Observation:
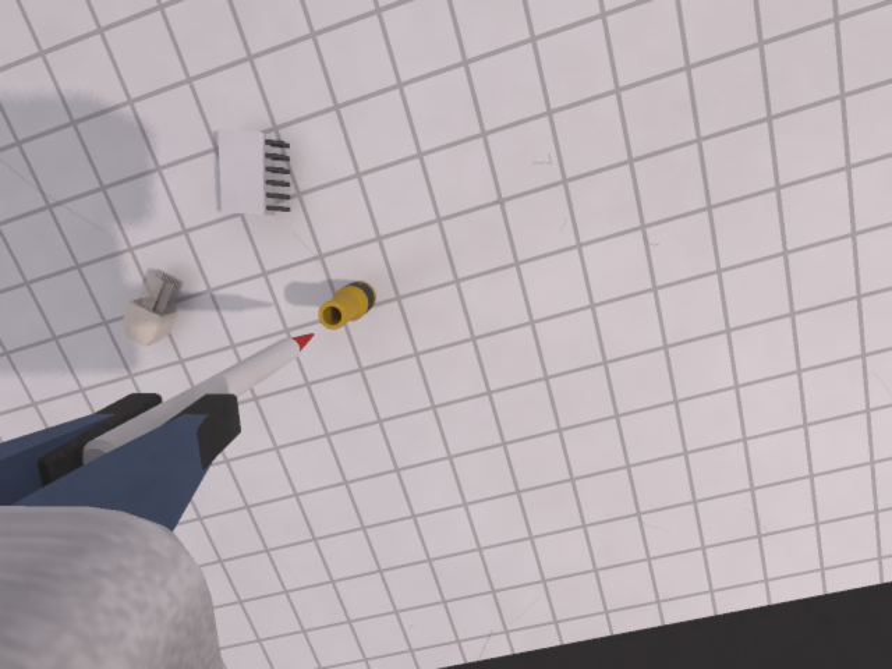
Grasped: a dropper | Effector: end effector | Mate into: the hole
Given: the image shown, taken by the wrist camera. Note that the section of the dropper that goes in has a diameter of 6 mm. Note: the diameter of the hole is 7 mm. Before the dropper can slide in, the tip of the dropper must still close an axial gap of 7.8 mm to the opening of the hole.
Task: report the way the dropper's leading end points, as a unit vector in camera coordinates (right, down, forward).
[0.09, -0.23, 0.97]

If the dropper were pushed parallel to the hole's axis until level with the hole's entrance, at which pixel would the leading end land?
(320, 329)

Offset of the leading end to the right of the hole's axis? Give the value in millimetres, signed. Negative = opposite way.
-4.7

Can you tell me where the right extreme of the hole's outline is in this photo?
(341, 315)

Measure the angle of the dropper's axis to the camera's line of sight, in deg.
26

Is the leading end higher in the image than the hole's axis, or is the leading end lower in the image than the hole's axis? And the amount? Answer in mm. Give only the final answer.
5.0 mm lower

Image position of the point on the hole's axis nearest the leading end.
(325, 320)

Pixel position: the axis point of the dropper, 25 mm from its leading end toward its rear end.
(278, 355)

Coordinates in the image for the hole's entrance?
(332, 315)

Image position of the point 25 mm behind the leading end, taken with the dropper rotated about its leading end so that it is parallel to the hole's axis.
(282, 355)

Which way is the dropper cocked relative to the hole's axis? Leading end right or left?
Right

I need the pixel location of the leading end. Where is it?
(312, 334)

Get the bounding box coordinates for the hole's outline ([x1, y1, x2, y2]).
[322, 306, 341, 325]
